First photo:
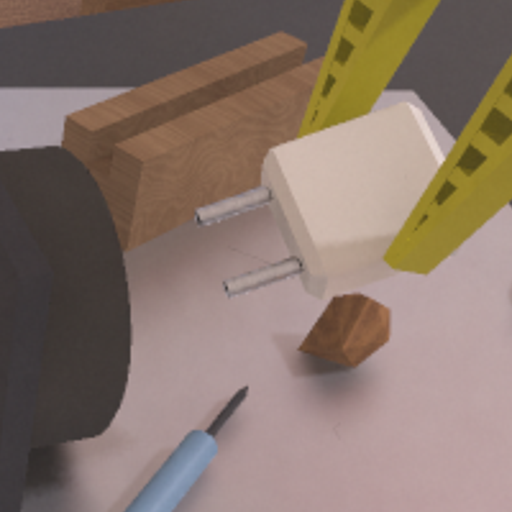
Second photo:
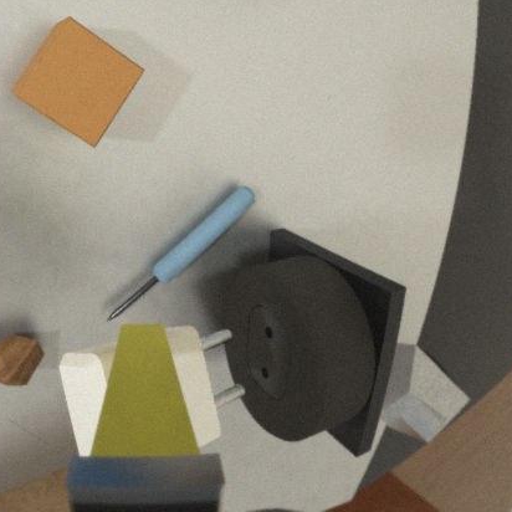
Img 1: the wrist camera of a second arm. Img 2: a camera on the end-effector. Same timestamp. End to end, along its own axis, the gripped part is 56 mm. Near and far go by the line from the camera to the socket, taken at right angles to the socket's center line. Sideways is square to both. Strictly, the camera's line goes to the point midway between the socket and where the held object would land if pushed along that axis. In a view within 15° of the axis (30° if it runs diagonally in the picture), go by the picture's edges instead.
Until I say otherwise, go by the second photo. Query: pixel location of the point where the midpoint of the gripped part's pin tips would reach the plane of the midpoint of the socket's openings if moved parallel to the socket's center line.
[299, 342]
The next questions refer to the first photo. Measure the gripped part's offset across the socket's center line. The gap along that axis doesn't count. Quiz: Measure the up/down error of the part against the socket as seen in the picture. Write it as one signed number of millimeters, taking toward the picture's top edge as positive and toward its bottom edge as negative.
+5 mm
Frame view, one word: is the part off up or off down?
up
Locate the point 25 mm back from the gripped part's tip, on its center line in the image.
[313, 218]
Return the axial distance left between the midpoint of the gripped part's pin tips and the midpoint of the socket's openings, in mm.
25
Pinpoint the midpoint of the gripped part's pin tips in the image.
[210, 254]
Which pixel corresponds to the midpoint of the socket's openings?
[78, 292]
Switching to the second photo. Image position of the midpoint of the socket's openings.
[267, 353]
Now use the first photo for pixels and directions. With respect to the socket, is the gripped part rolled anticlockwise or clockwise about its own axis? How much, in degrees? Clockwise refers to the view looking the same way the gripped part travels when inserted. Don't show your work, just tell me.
27.6° anticlockwise
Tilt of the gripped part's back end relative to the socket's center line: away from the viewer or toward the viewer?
Toward
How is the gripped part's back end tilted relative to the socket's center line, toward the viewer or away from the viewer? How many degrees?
20.3° toward
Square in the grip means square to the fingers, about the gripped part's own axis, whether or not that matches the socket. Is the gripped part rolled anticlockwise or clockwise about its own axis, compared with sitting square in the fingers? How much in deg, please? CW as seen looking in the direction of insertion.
26.1° anticlockwise
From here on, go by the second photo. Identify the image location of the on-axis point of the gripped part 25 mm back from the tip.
[176, 387]
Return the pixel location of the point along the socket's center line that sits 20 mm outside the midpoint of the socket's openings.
[219, 366]
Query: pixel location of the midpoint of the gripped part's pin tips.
[234, 362]
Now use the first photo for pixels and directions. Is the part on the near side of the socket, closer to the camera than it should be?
Yes
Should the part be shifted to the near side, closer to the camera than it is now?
No
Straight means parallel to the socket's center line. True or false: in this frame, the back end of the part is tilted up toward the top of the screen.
True
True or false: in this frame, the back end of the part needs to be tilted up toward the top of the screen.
False
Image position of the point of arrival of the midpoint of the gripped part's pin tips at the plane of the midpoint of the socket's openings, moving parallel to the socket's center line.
[112, 267]
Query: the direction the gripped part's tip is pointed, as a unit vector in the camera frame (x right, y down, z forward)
[-0.94, 0.33, 0.06]
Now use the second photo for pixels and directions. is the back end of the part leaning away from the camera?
no
